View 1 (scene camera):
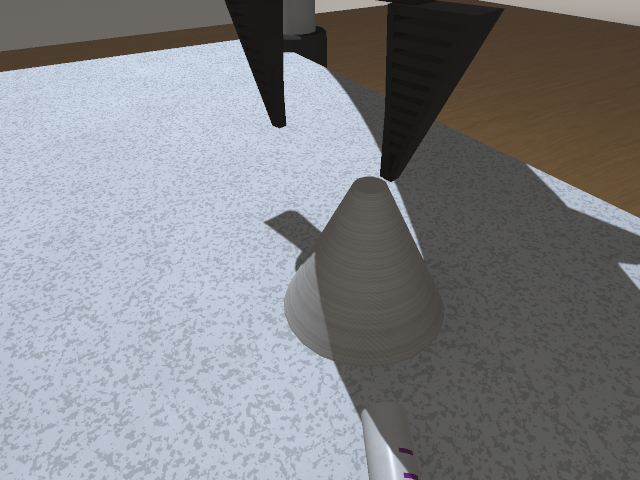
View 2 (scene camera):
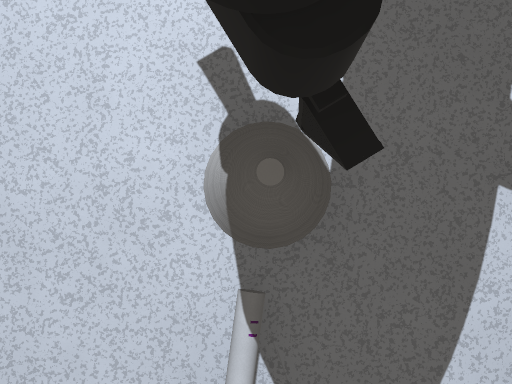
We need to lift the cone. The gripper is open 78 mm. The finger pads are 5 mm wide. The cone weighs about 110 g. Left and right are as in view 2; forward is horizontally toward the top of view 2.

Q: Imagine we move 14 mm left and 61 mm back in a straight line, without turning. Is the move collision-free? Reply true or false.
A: false
